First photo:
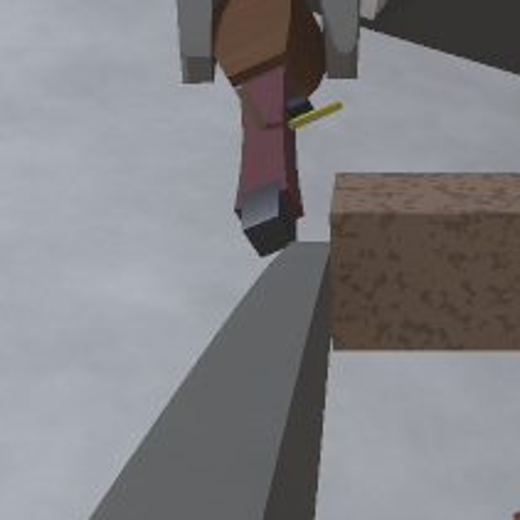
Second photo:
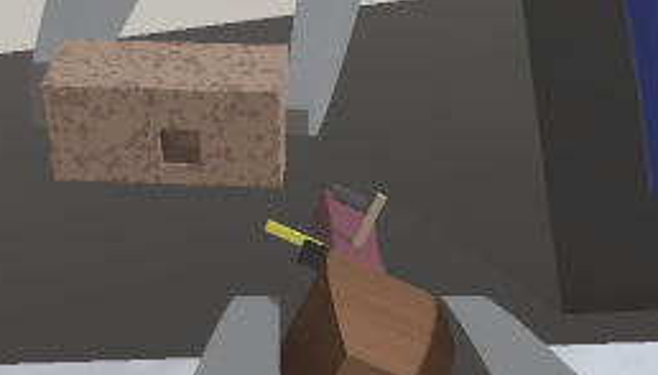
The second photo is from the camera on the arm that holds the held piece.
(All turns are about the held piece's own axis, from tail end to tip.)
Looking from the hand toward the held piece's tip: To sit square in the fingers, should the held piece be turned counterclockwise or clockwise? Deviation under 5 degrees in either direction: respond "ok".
Counterclockwise

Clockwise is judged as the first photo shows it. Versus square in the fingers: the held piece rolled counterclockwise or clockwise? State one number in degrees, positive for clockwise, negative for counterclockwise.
-25
